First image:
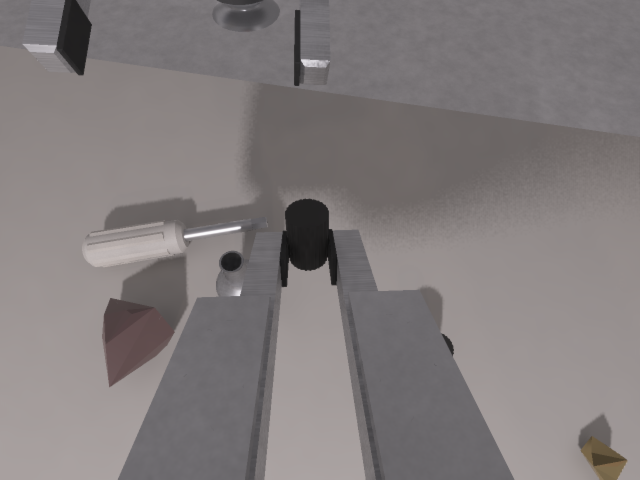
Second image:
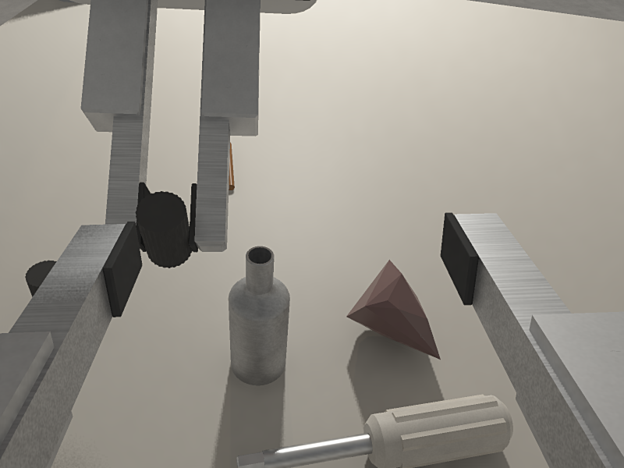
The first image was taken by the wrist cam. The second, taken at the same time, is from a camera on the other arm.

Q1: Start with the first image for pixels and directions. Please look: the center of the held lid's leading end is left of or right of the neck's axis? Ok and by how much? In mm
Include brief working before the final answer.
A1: Lower end at (308, 255), neck at (231, 261)
Gap along the axis ≈ 3.3 mm
Pushed straight on, it lands at (308, 258)
Its miss has a component of 75.4 px right
Scale that way ≈ 2.31 px/mm
Offset = 75.4 / 2.31 = 32.6 mm
Final answer: 32.6 mm right
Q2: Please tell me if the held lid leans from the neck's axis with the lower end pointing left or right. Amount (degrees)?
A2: 4 degrees left
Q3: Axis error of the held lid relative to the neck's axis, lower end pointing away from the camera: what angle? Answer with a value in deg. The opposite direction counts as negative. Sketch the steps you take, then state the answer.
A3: Lower end at (308, 255)
20 mm back along its center line: (307, 221)
If it were straight, that would be at (307, 232)
The difference has a component of 11.5 px farther from the camera
At about 2.26 px/mm, that's 11.5 / 2.26 = 5.1 mm
Its back end leans asin(5.1 / 20) = 15° that way, so its lower end points closer to the camera
Final answer: -15
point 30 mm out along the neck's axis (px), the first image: (214, 226)
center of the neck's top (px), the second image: (259, 255)
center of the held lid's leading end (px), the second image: (169, 248)
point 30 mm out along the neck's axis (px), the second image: (260, 194)
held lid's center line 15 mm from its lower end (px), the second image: (164, 226)
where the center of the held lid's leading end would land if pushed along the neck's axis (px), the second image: (170, 254)
